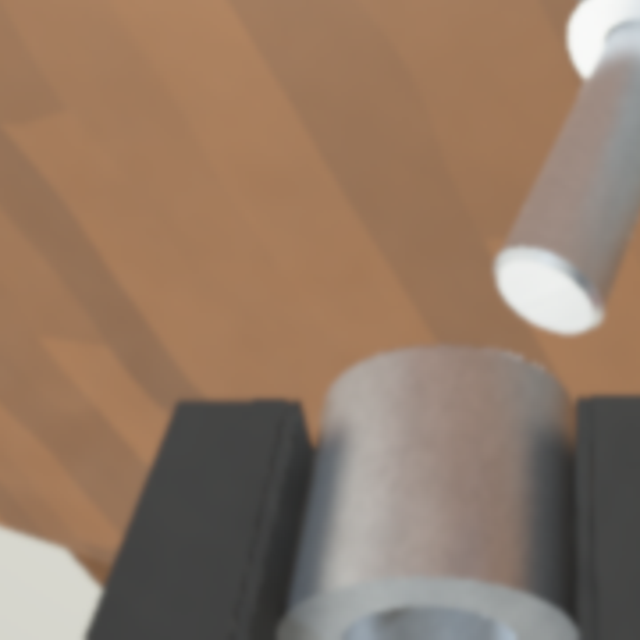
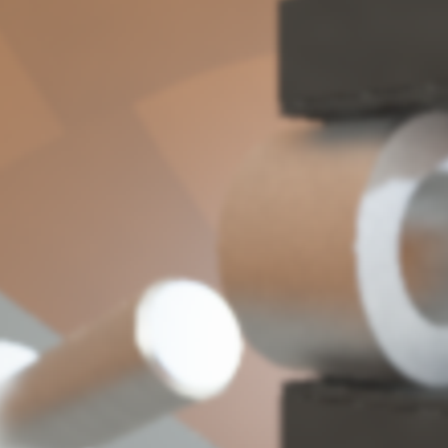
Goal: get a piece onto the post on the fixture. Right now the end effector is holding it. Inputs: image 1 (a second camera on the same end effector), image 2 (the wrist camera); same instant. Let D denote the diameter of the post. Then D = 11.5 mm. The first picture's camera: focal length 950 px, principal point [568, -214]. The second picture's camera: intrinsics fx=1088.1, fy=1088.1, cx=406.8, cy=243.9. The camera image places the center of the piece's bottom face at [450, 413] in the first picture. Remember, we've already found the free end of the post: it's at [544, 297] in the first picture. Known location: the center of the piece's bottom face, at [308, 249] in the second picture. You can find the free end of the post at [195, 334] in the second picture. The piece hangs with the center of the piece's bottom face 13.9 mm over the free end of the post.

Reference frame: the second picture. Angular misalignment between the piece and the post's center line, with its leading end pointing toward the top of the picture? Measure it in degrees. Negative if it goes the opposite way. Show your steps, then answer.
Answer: Leading end at [308, 249]
10 mm back along its center line: [396, 248]
If it were straight, that would be at [390, 203]
The difference has a component of 42.5 px toward the bottom of the picture
At about 12.24 px/mm, that's 42.5 / 12.24 = 3.5 mm
Its rear end leans asin(3.5 / 10) = 20° that way, so its leading end points toward the top of the picture
=> 20

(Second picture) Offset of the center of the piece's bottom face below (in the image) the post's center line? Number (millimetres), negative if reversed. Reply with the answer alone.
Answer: -1.8

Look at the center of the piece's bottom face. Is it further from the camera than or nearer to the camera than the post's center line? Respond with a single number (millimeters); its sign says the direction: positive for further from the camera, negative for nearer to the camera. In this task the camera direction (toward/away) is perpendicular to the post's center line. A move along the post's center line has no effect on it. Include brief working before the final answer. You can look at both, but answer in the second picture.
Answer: The second picture: leading end at [308, 249], post at [195, 334]
The first picture: leading end at [450, 413], post at [544, 297]
Let g be the gap along the axis, d the offset away from the second picture's camera, and s the offset downward in the second picture
s ≈ -1.8 mm
In the second picture it looks 11.9 mm out along the axis: 0.68 g + 0.73 d + 0.01 s = 11.9
In the first picture it looks 11.3 mm out along the axis: 0.87 g - 0.41 d - 0.27 s = 11.3
Solving: g = 14.0 mm, d = 3.3 mm
=> 3.3

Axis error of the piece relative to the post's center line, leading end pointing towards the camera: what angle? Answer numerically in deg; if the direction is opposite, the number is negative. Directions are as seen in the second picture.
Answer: -8

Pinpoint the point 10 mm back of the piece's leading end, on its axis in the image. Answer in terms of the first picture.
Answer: [437, 555]

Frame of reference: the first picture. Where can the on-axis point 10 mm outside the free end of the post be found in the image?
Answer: [501, 397]

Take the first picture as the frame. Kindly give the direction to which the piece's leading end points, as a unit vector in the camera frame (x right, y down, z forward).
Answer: [-0.01, -0.50, 0.87]

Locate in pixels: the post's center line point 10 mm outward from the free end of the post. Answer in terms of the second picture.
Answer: [266, 295]

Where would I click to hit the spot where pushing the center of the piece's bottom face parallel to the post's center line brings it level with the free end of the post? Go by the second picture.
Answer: [208, 304]

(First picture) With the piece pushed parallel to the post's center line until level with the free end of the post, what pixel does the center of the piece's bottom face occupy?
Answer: [517, 271]
